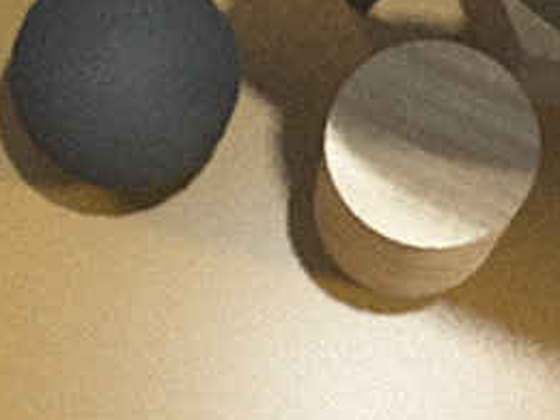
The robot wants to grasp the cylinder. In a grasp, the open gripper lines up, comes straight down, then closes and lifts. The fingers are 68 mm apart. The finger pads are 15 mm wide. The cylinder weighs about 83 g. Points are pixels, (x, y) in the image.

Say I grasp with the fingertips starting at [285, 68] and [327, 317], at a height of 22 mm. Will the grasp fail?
Yes
